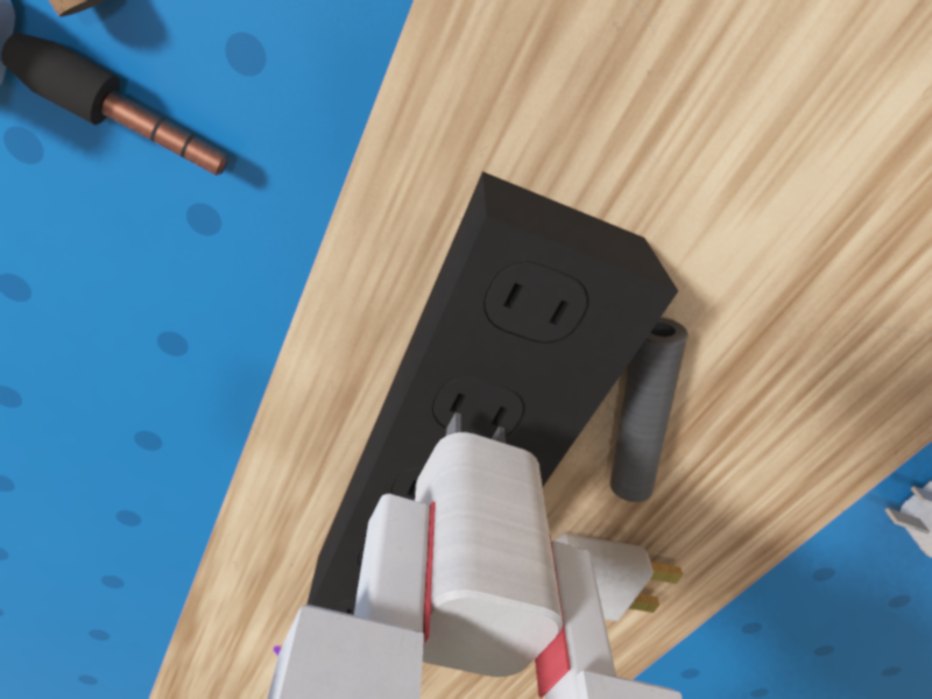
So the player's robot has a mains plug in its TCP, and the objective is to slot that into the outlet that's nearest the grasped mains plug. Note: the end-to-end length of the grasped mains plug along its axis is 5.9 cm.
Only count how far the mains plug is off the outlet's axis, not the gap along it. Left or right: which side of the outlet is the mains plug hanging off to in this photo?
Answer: left
